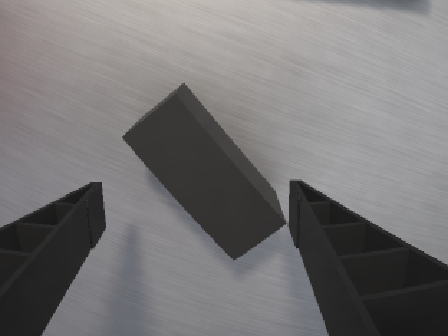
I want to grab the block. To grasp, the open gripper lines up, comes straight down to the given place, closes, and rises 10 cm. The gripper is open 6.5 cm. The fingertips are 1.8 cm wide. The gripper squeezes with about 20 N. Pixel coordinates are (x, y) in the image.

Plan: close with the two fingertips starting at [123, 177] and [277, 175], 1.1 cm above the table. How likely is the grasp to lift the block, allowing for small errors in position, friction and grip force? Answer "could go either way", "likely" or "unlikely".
could go either way
